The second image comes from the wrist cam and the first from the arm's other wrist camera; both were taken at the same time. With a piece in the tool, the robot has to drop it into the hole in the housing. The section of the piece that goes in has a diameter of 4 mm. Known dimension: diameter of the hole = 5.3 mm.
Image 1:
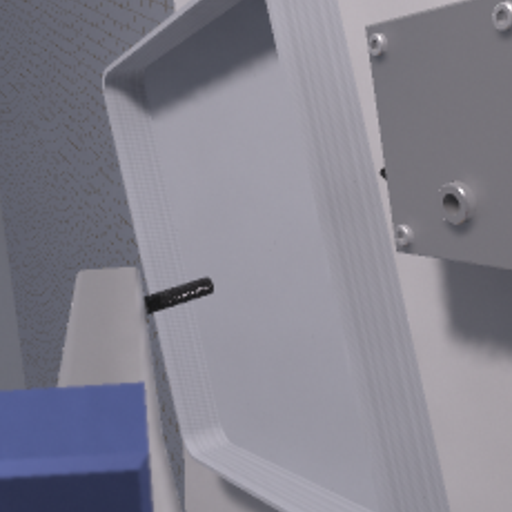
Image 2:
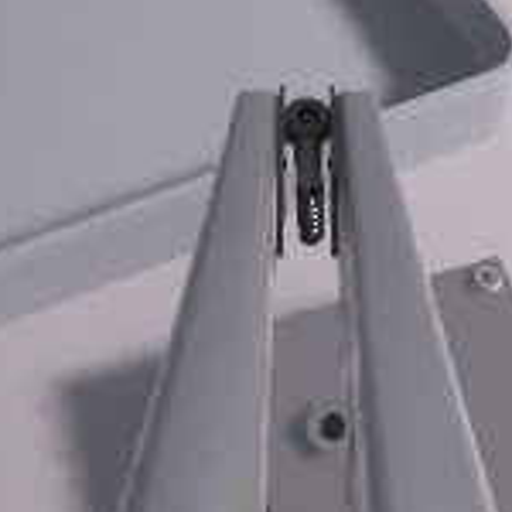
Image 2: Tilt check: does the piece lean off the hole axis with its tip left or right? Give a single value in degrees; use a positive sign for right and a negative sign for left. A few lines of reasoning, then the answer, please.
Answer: Tip at (311, 234)
30 mm back along its center line: (306, 115)
If it were straight, that would be at (311, 107)
The difference has a component of 4.8 px left
At about 7.71 px/mm, that's 4.8 / 7.71 = 0.6 mm
Its tail end leans asin(0.6 / 30) = 1° that way, so its tip points right
=> 1
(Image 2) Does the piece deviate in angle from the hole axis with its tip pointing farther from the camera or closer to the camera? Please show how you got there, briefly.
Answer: Tip at (311, 234)
30 mm back along its center line: (306, 115)
If it were straight, that would be at (311, 107)
The difference has a component of 8.4 px closer to the camera
At about 6.04 px/mm, that's 8.4 / 6.04 = 1.4 mm
Its tail end leans asin(1.4 / 30) = 3° that way, so its tip points farther from the camera
=> Farther
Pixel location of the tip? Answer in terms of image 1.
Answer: (209, 285)
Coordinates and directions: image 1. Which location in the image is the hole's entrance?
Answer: (451, 204)
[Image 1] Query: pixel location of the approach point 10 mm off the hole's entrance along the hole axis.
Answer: (417, 213)
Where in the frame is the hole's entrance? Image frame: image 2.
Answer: (332, 426)
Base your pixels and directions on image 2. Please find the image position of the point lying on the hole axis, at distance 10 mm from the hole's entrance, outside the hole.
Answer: (333, 402)
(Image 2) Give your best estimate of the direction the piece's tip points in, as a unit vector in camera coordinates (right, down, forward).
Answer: [0.02, 0.66, 0.75]
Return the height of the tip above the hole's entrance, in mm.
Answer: 64.8
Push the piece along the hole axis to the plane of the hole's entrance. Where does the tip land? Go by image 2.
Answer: (310, 426)
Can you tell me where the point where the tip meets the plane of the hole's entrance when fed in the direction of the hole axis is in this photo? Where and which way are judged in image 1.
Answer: (449, 220)
